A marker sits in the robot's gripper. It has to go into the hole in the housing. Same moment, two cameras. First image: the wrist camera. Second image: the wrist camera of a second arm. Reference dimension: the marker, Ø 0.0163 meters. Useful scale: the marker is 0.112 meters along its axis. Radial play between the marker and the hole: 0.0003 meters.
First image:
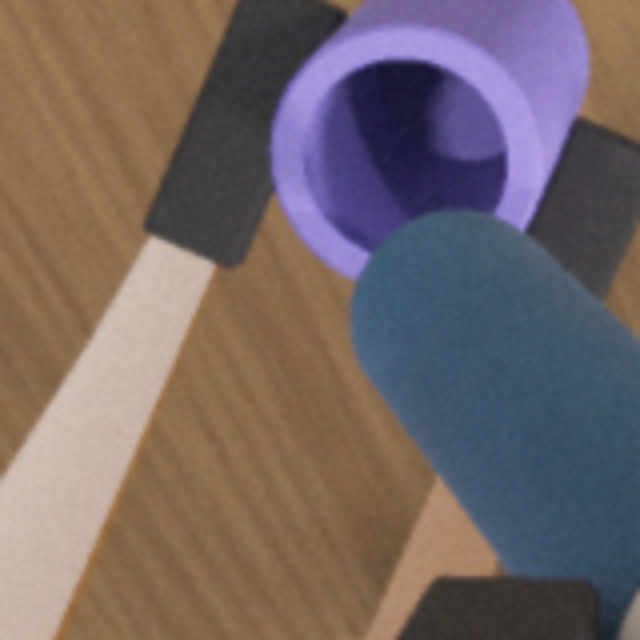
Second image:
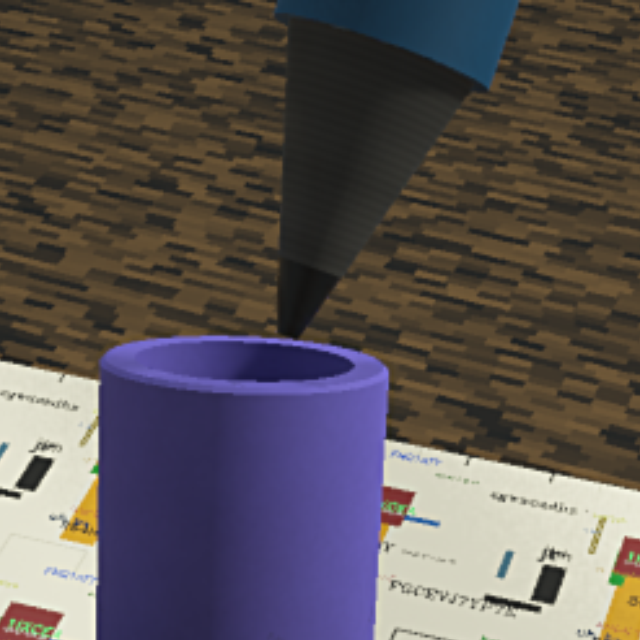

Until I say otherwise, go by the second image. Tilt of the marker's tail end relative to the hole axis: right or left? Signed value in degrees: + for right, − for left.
16
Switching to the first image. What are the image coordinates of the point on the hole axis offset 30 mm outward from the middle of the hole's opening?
[352, 239]
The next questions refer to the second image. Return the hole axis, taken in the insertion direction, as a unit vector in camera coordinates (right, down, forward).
[-0.05, 0.95, 0.31]
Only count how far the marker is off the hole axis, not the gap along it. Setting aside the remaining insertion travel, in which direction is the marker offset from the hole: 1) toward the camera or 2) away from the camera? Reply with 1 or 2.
1
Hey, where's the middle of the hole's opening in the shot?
[244, 360]
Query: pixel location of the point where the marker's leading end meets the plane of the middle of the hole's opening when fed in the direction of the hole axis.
[285, 378]
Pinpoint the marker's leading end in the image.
[287, 336]
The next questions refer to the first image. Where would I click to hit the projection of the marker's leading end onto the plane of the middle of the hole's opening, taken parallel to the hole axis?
[409, 249]
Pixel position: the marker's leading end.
[404, 257]
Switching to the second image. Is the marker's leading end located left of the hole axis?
no
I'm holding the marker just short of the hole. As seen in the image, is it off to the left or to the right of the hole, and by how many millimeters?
To the right, 3.1 mm
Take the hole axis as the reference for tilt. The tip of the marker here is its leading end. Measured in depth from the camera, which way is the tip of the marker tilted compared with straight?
Toward the camera
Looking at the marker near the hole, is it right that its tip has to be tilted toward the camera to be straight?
No
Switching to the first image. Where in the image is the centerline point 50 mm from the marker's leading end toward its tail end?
[542, 413]
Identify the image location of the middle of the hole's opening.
[405, 160]
